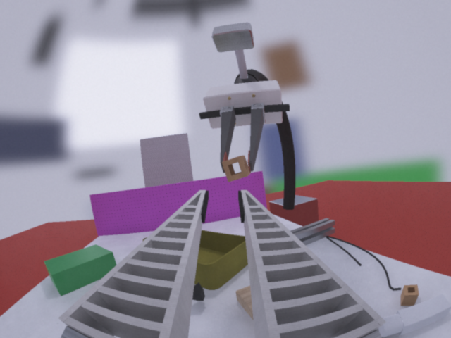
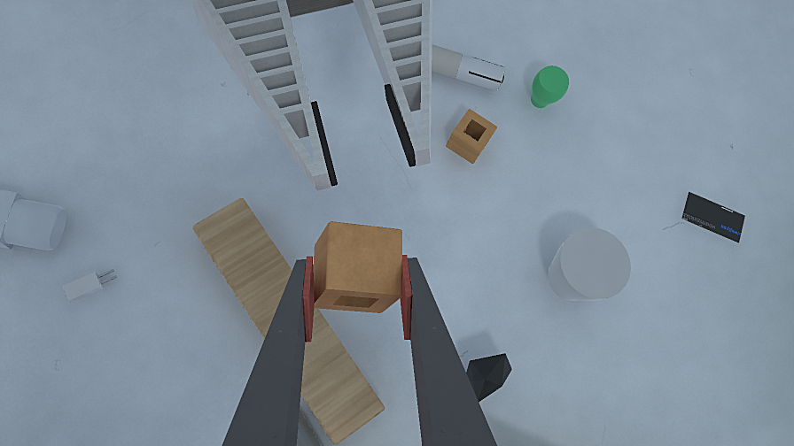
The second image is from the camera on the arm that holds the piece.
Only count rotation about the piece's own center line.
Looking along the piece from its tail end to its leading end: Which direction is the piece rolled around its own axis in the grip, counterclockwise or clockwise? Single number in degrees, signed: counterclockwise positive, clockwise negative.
-15

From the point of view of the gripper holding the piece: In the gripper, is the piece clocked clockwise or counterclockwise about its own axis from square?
Clockwise

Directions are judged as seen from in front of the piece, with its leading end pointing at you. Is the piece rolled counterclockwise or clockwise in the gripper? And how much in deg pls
15° counterclockwise
